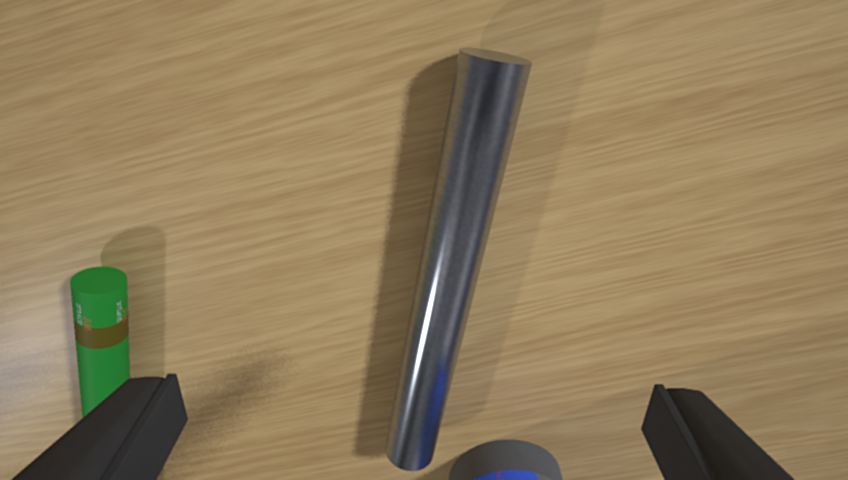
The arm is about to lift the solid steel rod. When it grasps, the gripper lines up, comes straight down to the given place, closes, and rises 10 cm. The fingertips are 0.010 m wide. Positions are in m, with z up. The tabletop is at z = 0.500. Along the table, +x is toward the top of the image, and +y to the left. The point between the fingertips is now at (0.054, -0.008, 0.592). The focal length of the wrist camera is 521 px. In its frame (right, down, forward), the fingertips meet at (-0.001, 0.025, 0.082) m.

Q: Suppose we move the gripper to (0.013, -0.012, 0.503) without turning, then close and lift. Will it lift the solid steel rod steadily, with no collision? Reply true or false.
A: true
